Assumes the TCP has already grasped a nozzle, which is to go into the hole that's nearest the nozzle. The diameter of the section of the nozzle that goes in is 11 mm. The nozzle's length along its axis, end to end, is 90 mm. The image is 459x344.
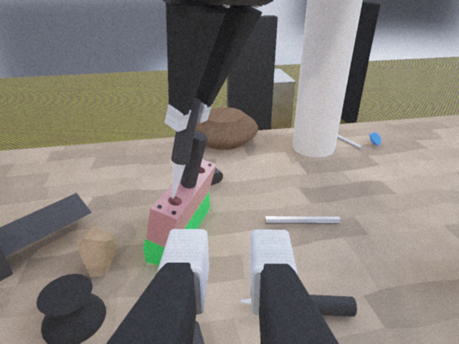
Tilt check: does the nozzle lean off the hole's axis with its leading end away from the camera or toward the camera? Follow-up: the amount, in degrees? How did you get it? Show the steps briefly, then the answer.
If it were straight, the nozzle would be seen about 50° from end-on
It's seen about 60° from end-on
Its rear end leans 60 - 50 = 10° away from the camera, so its leading end points toward the camera
Answer: Toward, 10°
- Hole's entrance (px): (175, 200)
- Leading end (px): (172, 197)
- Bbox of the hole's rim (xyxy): [167, 196, 182, 205]
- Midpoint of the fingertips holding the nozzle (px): (186, 121)
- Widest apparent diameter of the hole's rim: 14 px
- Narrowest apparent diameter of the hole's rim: 9 px
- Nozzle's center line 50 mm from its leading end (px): (182, 145)
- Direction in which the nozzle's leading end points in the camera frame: [-0.23, 0.88, 0.42]
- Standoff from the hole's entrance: 1.7 mm
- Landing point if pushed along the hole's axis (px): (172, 199)
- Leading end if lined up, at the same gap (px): (175, 199)
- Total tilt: 10°
